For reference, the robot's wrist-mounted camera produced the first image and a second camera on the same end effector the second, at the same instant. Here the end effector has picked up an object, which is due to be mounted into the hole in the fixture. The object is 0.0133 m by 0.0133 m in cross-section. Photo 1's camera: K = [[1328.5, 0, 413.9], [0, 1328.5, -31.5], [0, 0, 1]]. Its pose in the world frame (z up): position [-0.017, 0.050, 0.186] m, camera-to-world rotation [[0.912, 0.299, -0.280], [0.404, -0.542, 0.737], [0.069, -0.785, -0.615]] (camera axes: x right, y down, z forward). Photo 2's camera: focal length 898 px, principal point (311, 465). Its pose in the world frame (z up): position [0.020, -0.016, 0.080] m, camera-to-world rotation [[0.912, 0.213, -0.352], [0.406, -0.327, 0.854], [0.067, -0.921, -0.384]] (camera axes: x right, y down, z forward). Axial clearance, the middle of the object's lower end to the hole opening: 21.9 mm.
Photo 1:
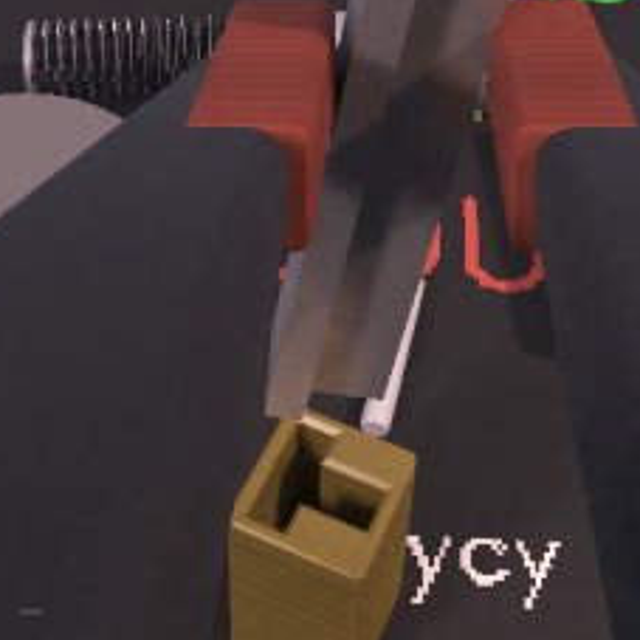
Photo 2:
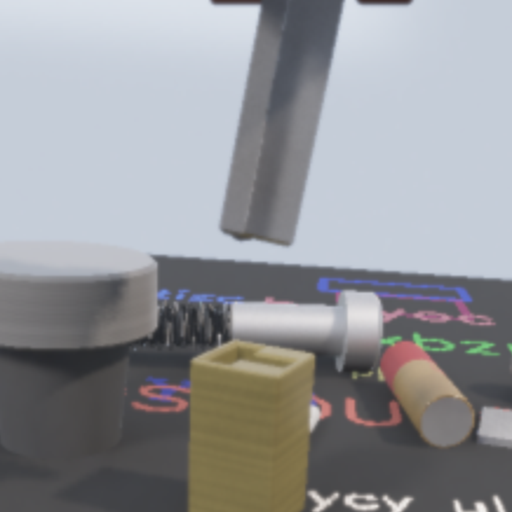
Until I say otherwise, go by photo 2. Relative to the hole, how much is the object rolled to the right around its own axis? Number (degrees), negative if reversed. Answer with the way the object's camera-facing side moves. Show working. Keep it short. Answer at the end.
Across its tip, its midline runs from (225, 233) to (287, 247)
Matched to the hole, that would run from (228, 233) to (285, 247)
So it's rolled about 23° to the right
So: 23

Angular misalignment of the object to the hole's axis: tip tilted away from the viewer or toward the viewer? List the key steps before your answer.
If it were straight, the object would be seen about 81° from end-on
It's seen about 87° from end-on
Its upper end leans 87 - 81 = 6° away from the viewer, so its tip points toward the viewer
So: Toward

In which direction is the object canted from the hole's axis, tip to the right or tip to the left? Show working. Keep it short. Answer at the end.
Tip at (256, 240)
30 mm back along its center line: (291, 65)
If it were straight, that would be at (264, 59)
The difference has a component of 27.7 px to the right
At about 5.9 px/mm, that's 27.7 / 5.9 = 4.7 mm
Its upper end leans asin(4.7 / 30) = 9° that way, so its tip points to the left
So: Left
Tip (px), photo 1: (324, 381)
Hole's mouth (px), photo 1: (324, 485)
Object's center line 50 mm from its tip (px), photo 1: (421, 28)
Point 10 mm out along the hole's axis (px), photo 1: (326, 440)
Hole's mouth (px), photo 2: (254, 356)
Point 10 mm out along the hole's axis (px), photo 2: (256, 305)
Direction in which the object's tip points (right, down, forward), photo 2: [-0.22, 0.94, 0.27]
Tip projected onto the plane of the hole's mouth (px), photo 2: (251, 356)
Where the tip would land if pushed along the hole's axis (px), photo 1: (319, 486)

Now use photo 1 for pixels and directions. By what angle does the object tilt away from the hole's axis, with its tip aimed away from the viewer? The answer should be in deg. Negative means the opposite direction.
-6

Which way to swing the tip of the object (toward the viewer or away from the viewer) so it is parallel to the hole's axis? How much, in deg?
Away, 6°
